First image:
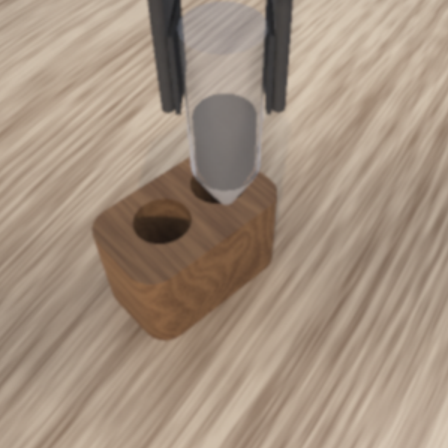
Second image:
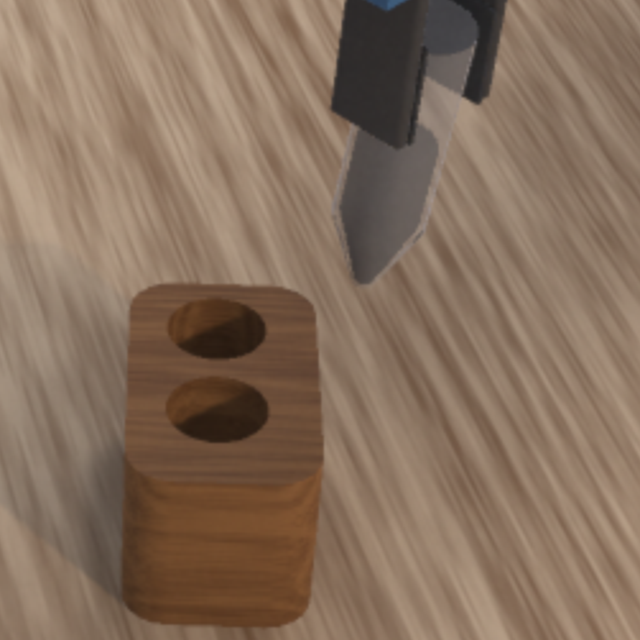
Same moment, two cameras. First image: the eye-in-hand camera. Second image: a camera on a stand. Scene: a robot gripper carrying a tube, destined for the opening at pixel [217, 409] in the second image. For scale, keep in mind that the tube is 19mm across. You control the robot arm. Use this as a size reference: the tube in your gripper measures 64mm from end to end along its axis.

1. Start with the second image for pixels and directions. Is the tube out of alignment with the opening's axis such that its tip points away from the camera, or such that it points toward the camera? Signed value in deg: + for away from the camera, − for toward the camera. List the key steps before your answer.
If it were straight, the tube would be seen about 54° from end-on
It's seen about 50° from end-on
Its top leans 54 - 50 = 4° toward the camera, so its tip points away from the camera
Answer: +4

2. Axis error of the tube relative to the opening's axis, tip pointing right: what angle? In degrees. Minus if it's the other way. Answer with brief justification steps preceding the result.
Tip at (362, 280)
50 mm back along its center line: (412, 83)
If it were straight, that would be at (384, 68)
The difference has a component of 28.8 px right
At about 5.31 px/mm, that's 28.8 / 5.31 = 5.4 mm
Its top leans asin(5.4 / 50) = 6° that way, so its tip points left
Answer: -6

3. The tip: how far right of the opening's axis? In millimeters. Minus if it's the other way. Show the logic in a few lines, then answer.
Tip at (362, 280), opening at (217, 409)
Gap along the axis ≈ 29.4 mm
Pushed straight in, it lands at (350, 393)
Its miss has a component of 131.9 px right
Scale that way ≈ 4.77 px/mm
Offset = 131.9 / 4.77 = 27.7 mm
Answer: +27.7

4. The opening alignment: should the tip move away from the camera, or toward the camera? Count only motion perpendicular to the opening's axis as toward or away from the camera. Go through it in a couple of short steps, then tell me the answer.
The second image: tip at (362, 280), opening at (217, 409)
The first image: tip at (226, 198), opening at (162, 220)
Let g be the gap along the axis, d the offset away from the second image's camera, and s the offset to the right in the second image
s ≈ 27.6 mm
In the second image it looks 27.7 mm out along the axis: 0.77 g + 0.64 d - 0.02 s = 27.7
In the first image it looks 20.2 mm across the axis (right is positive): 0.9 d + 0.44 s = 20.2
Solving: g = 29.3 mm, d = 9.0 mm
Answer: Toward
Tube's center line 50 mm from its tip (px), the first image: (223, 74)
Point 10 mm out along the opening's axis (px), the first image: (158, 202)
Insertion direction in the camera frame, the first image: [0.00, 0.61, 0.79]
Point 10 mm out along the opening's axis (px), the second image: (219, 371)
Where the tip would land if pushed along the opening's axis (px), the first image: (228, 256)
